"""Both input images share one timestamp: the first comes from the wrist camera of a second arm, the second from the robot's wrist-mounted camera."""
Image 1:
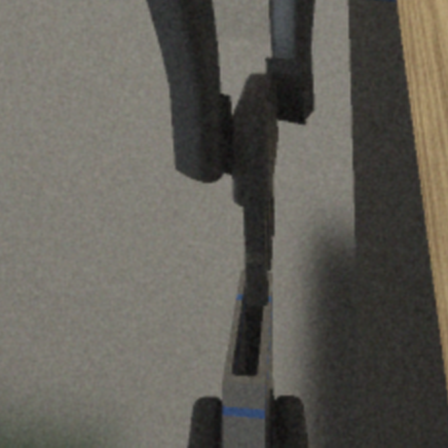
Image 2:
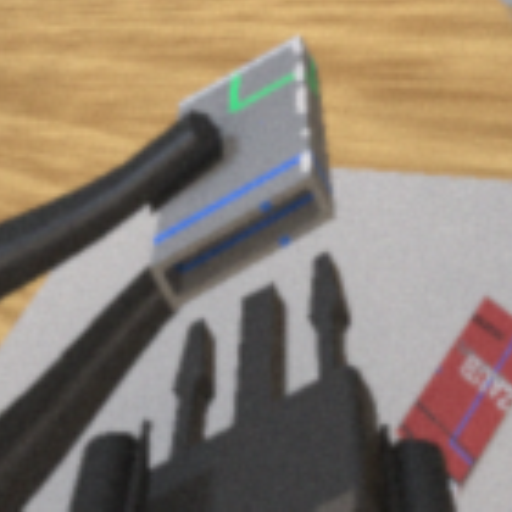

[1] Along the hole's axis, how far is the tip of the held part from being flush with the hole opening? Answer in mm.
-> 11.3 mm
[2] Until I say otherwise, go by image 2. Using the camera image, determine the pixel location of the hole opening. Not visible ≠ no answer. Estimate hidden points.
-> (242, 242)
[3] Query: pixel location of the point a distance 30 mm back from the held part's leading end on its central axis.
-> (256, 495)
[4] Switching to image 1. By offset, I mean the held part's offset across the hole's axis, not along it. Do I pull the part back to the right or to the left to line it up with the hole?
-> left
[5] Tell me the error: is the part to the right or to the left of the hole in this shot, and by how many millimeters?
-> To the right, 2.8 millimeters
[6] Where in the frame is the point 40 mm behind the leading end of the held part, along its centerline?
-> (255, 93)
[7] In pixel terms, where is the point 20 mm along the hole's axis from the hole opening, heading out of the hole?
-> (249, 234)
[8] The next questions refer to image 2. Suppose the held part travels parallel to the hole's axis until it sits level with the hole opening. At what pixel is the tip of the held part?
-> (264, 247)
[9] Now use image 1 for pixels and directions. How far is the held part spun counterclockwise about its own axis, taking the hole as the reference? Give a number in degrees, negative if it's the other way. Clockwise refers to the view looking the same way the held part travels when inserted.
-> -1
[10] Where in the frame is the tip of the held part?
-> (262, 263)
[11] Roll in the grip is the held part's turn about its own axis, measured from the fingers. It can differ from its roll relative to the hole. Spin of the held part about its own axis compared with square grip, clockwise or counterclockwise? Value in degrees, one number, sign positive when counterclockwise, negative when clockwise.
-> 29
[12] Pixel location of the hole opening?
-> (250, 318)
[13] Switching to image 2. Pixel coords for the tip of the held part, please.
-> (264, 300)
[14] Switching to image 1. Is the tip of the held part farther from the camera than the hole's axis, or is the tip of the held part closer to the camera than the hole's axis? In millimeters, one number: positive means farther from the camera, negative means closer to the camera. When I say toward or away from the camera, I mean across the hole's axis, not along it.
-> 2.5
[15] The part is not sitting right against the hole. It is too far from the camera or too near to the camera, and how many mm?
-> Too far from the camera, by 2.5 mm.
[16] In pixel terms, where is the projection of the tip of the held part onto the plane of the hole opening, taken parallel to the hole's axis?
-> (262, 309)
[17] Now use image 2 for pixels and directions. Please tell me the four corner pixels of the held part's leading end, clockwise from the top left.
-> (187, 324), (327, 249), (341, 275), (201, 350)
